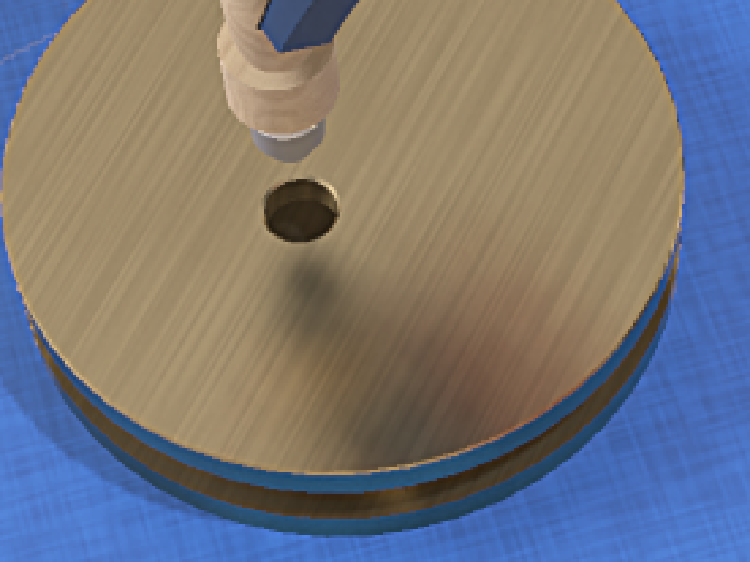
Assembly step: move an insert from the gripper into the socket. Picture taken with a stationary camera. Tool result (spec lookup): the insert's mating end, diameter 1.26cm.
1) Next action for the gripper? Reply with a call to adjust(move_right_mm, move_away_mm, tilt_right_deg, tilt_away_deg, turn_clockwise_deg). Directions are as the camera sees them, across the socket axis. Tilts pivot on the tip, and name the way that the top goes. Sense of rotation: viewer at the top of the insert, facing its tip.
adjust(0.1, 0.1, 0, 0, 0)

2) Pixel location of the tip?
(290,144)

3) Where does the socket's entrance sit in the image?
(300,208)

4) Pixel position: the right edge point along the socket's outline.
(336,203)

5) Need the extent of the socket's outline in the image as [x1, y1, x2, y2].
[263, 177, 337, 240]

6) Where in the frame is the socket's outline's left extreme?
(264,213)

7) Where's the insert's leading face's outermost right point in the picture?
(312,141)

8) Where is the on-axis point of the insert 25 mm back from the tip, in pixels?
(278,59)

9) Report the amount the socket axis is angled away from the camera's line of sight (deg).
32 degrees

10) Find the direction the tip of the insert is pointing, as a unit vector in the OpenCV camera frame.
[0.05, 0.44, 0.90]

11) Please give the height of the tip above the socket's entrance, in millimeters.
20.7 mm

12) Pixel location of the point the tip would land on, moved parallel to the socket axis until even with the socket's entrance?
(300,209)

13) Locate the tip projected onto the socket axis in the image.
(291,144)
